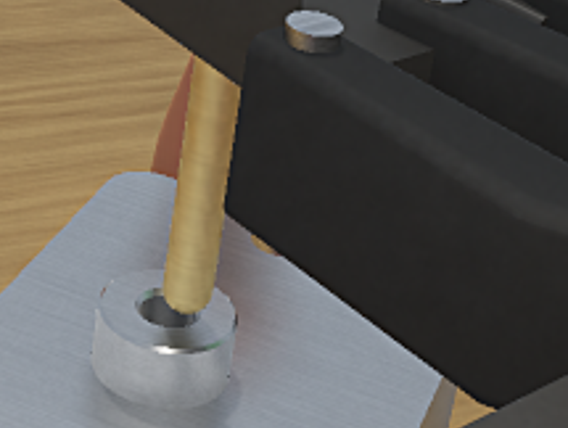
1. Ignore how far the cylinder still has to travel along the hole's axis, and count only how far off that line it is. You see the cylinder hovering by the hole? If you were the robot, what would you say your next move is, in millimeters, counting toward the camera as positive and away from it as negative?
-2 mm

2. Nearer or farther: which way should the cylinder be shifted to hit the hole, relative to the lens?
Farther

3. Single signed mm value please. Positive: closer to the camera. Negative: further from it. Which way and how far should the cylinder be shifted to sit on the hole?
-2

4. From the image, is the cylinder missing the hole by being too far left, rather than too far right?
No

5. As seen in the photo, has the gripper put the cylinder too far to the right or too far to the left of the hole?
It has put it too far to the right.

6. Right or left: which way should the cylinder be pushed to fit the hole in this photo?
It should be pushed to the left.
